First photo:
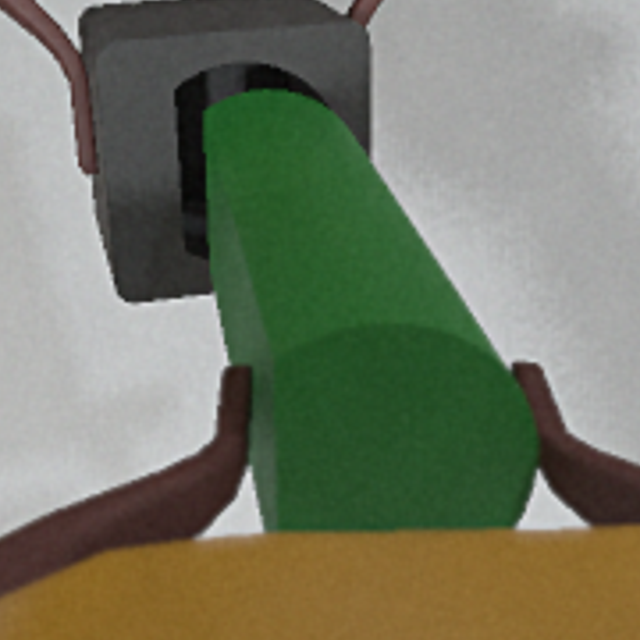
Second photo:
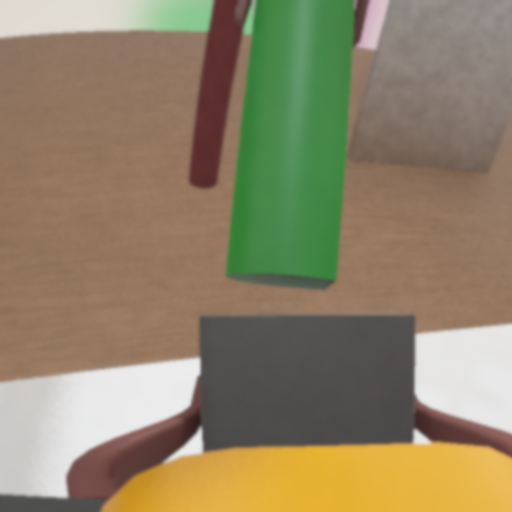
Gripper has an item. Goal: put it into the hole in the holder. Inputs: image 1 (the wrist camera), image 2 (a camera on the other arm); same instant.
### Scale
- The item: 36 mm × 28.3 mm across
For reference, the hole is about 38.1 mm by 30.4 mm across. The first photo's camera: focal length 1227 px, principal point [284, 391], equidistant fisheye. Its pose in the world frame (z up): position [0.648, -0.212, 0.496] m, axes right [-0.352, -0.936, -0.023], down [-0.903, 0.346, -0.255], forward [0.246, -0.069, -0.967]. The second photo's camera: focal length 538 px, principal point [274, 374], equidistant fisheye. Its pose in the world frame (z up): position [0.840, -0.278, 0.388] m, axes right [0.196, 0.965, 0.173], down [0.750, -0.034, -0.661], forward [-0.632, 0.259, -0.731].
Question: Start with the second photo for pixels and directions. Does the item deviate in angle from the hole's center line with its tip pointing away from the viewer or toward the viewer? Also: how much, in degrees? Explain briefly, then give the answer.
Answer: Tip at [292, 282]
50 mm back along its center line: [306, 109]
If it were straight, that would be at [289, 107]
The difference has a component of 1.0 px away from the viewer
At about 1.35 px/mm, that's 1.0 / 1.35 = 0.7 mm
Its tail end leans asin(0.7 / 50) = 1° that way, so its tip points toward the viewer
Final answer: toward, 1°
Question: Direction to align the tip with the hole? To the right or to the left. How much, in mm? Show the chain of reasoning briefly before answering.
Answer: Tip at [292, 282], hole at [302, 315]
Gap along the axis ≈ 9.1 mm
Pushed straight in, it lands at [292, 316]
Its miss has a component of 9.5 px to the left
Scale that way ≈ 3.78 px/mm
Offset = 9.5 / 3.78 = 2.5 mm
Final answer: right, 2.5 mm
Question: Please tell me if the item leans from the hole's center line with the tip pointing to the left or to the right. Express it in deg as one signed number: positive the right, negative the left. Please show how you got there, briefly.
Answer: Tip at [292, 282]
50 mm back along its center line: [306, 109]
If it were straight, that would be at [289, 107]
The difference has a component of 17.5 px to the right
At about 3.58 px/mm, that's 17.5 / 3.58 = 4.9 mm
Its tail end leans asin(4.9 / 50) = 6° that way, so its tip points to the left
Final answer: -6
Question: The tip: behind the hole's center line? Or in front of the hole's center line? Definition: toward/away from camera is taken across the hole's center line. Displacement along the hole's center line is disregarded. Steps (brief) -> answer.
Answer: The second photo: tip at [292, 282], hole at [302, 315]
The first photo: tip at [265, 189], hole at [241, 165]
Let g be the gap along the axis, d the offset away from the second photo's camera, and s the offset to the right in the second photo
s ≈ -2.5 mm
In the second photo it looks 9.0 mm out along the axis: 1.0 g - 0.02 d = 9.0
In the first photo it looks 6.0 mm out along the axis: 0.34 g + 0.77 d - 0.53 s = 6.0
Solving: g = 9.0 mm, d = 2.1 mm
Final answer: behind
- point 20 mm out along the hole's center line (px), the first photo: [265, 198]
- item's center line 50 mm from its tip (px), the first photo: [308, 303]
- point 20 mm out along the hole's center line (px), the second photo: [301, 240]
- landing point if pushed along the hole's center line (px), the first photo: [254, 175]
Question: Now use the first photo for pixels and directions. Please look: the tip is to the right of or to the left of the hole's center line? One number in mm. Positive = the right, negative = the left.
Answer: +2.5
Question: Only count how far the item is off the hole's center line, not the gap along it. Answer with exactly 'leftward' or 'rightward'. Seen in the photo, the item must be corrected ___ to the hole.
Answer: leftward
